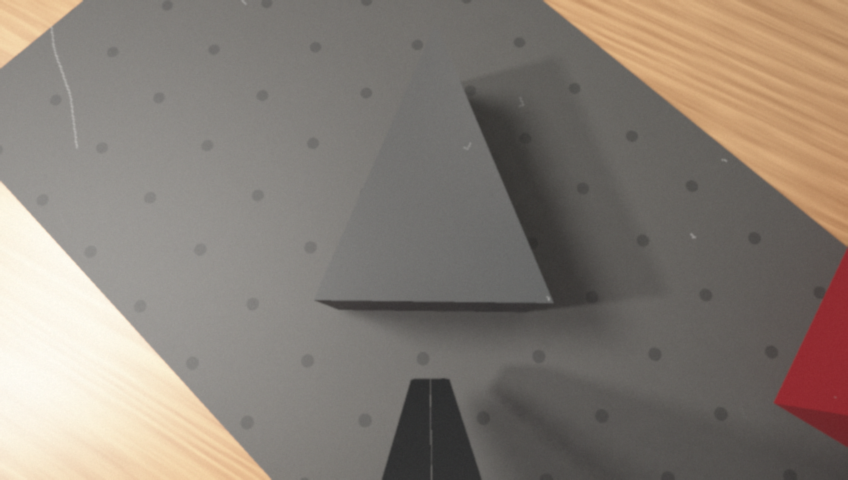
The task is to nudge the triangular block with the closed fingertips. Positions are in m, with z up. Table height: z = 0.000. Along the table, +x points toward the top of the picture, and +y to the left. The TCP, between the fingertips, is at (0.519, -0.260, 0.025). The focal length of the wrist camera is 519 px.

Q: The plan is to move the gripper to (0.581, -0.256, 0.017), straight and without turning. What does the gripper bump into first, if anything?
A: The triangular block
